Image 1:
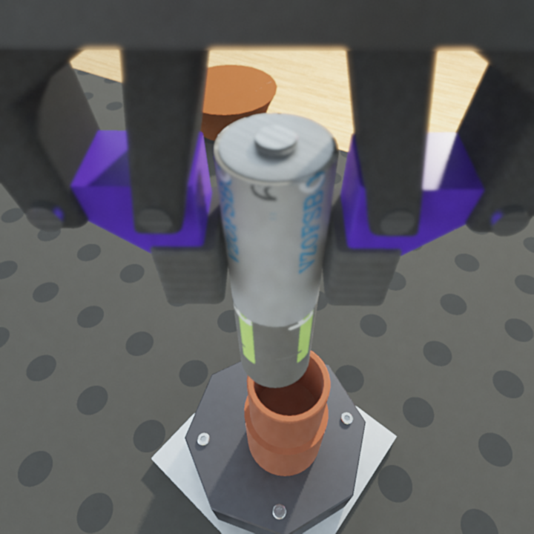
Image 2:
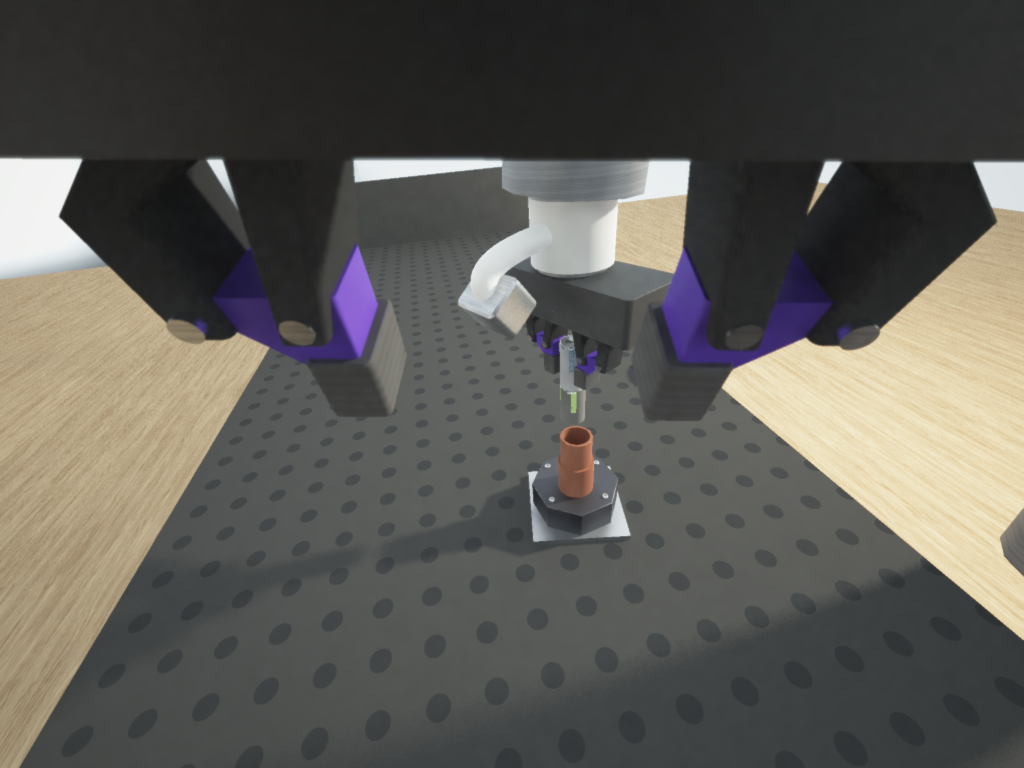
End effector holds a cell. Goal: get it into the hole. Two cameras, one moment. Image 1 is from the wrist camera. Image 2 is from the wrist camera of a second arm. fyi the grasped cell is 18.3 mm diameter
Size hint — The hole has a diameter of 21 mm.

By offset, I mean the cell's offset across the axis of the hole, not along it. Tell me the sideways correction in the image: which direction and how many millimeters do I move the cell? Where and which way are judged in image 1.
Right, 4.1 mm
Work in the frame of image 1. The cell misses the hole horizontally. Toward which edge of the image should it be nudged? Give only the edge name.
right
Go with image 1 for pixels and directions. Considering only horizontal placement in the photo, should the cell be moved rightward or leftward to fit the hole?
It should be moved rightward.
